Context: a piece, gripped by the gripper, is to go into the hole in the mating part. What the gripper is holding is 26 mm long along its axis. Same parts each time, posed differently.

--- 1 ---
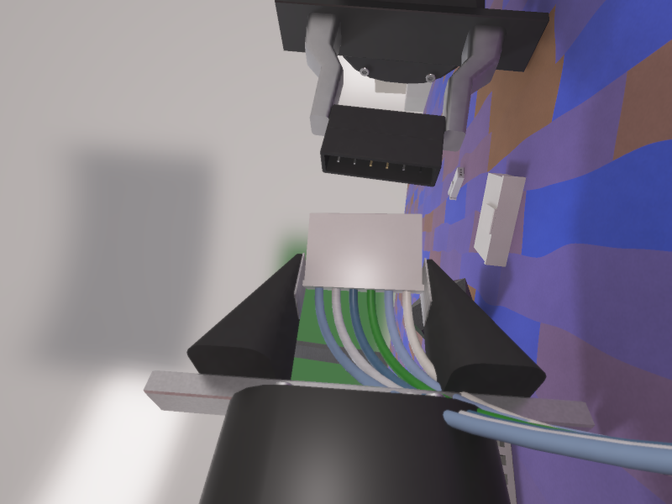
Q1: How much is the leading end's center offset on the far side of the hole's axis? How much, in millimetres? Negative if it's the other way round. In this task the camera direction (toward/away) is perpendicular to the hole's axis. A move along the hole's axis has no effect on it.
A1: 6.6
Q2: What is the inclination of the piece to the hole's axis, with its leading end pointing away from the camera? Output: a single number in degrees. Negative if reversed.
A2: -12.5
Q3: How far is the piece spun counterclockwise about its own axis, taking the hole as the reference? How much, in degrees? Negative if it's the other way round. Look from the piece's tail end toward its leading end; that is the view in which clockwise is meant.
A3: 4.1
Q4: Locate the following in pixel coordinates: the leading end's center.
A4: (365, 217)
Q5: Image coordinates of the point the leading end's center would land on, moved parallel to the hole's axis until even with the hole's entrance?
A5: (372, 180)

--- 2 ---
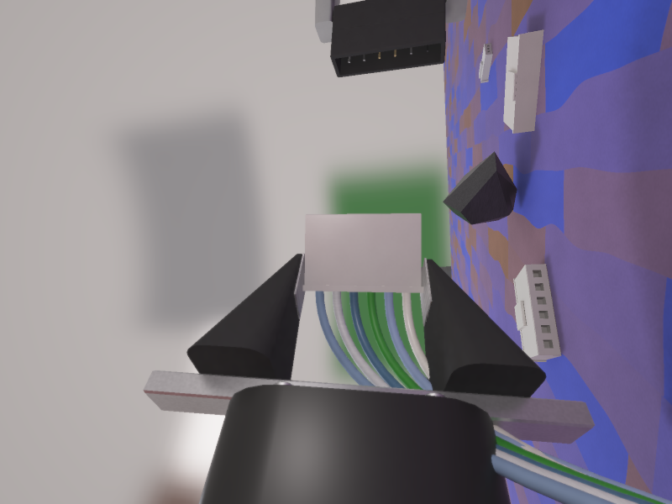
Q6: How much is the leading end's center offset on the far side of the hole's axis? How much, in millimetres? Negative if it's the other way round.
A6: 1.3
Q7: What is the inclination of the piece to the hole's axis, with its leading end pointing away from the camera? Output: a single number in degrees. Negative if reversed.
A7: -11.3
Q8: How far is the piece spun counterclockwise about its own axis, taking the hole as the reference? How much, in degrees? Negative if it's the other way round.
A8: -8.0
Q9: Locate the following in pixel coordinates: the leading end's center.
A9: (362, 215)
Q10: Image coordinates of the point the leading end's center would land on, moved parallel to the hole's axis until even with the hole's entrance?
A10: (369, 63)

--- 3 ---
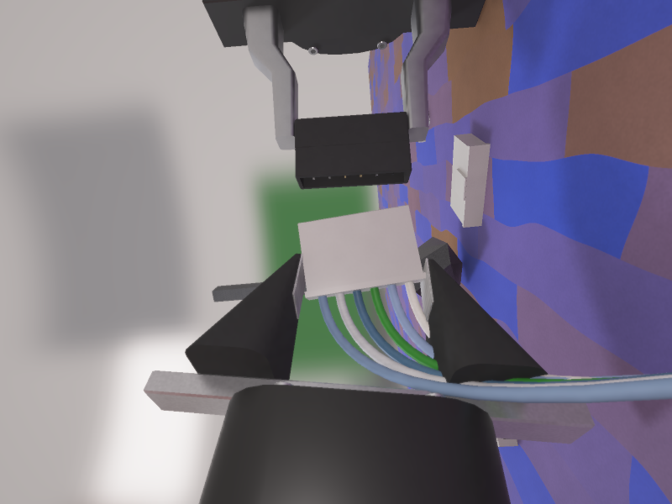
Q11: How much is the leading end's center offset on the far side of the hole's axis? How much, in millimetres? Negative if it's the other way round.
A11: -3.1
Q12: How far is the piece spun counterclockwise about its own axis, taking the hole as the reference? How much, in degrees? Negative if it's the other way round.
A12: 0.0
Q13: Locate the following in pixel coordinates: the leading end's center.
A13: (352, 217)
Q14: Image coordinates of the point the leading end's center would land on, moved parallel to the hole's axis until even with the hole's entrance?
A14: (351, 176)

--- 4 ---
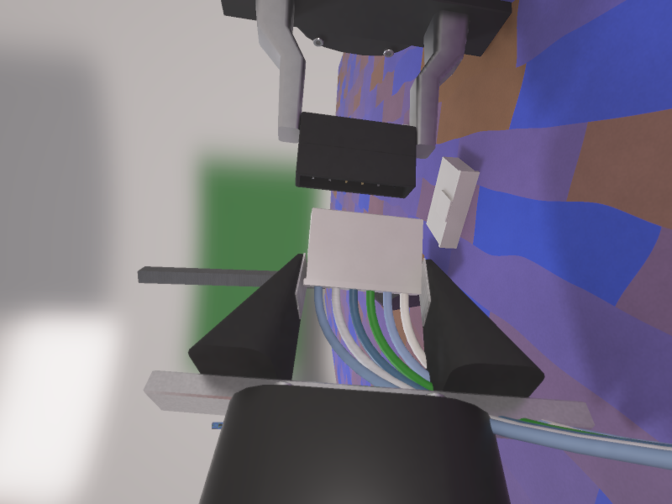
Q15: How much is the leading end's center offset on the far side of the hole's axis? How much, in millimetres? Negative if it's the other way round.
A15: 0.6
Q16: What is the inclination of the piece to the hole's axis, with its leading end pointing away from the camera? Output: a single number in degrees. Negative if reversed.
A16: -2.9
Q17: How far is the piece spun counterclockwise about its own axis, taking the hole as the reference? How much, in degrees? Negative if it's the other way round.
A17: 0.2
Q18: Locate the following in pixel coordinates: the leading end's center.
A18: (366, 216)
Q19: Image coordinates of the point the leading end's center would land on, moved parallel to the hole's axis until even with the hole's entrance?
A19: (367, 188)

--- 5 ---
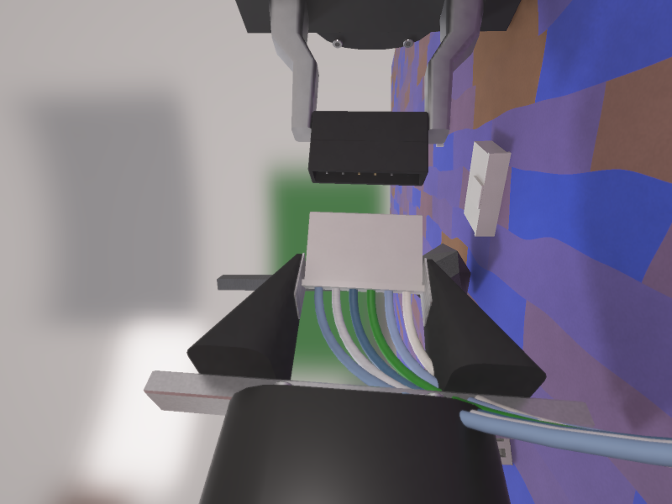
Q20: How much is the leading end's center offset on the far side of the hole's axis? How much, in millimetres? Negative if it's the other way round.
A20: 0.0
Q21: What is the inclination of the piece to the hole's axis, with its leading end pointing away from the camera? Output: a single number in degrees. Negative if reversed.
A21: 0.0
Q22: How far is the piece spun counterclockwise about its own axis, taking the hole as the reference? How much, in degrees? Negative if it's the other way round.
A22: 0.0
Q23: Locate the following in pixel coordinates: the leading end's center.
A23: (365, 217)
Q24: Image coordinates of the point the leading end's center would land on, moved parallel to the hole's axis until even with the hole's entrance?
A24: (366, 178)

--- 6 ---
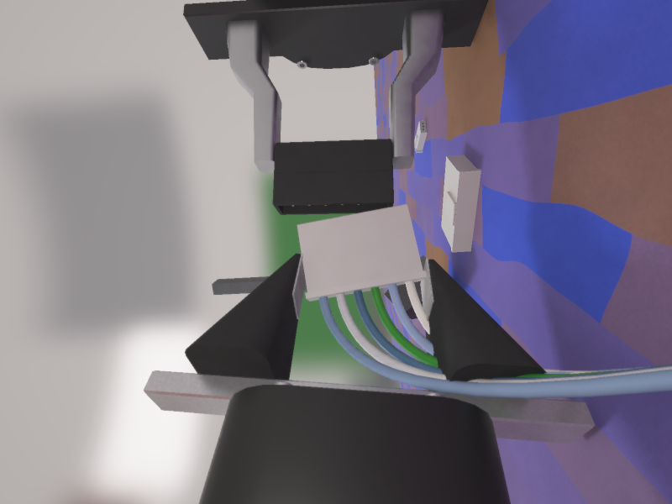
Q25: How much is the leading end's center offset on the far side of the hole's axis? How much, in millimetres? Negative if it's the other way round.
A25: -0.4
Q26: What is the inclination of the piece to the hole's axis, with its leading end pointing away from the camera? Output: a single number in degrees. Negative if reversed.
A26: 1.5
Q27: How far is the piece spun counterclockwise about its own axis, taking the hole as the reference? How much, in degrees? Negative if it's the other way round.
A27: 0.0
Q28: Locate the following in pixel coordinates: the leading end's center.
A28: (352, 217)
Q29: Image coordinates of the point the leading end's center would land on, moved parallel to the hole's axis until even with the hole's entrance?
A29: (351, 208)

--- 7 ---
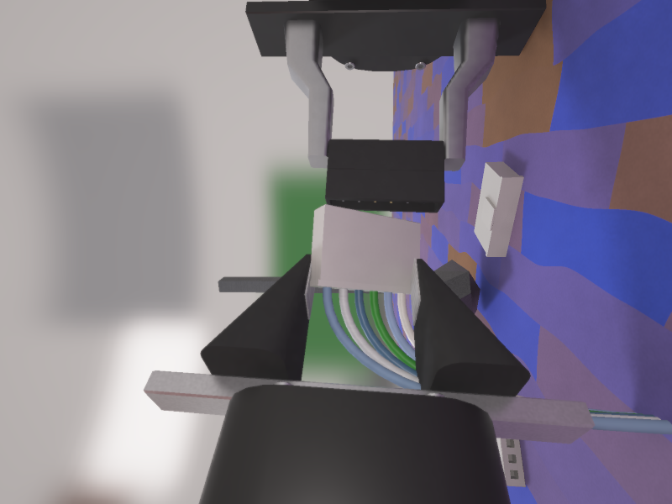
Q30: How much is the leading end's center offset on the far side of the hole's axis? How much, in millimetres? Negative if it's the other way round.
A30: -5.4
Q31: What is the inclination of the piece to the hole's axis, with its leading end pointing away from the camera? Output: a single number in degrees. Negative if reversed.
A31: -4.4
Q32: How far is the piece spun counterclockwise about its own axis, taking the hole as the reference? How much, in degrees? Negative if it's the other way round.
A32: -31.2
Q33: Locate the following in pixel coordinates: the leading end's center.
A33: (369, 216)
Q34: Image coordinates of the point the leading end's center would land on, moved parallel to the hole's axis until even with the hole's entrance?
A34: (370, 200)

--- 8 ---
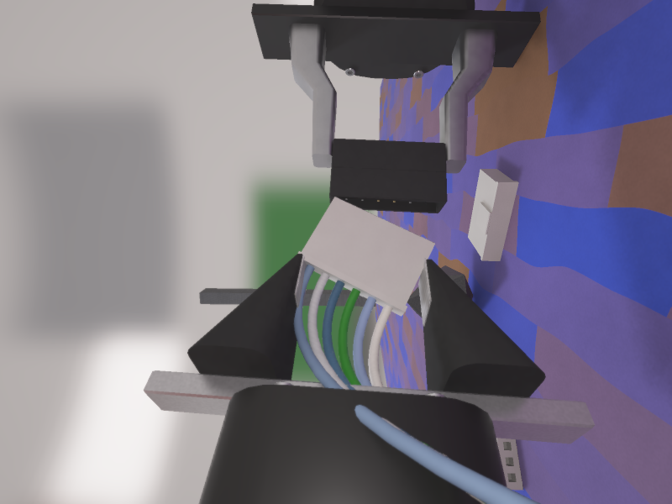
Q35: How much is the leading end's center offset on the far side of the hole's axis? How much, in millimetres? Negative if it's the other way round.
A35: -2.9
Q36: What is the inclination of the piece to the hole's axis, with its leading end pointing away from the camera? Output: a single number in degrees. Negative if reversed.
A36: 5.7
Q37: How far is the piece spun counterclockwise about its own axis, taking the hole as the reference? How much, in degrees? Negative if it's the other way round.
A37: 2.8
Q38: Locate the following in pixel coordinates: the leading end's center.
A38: (382, 223)
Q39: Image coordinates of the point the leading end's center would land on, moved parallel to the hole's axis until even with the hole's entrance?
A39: (383, 202)
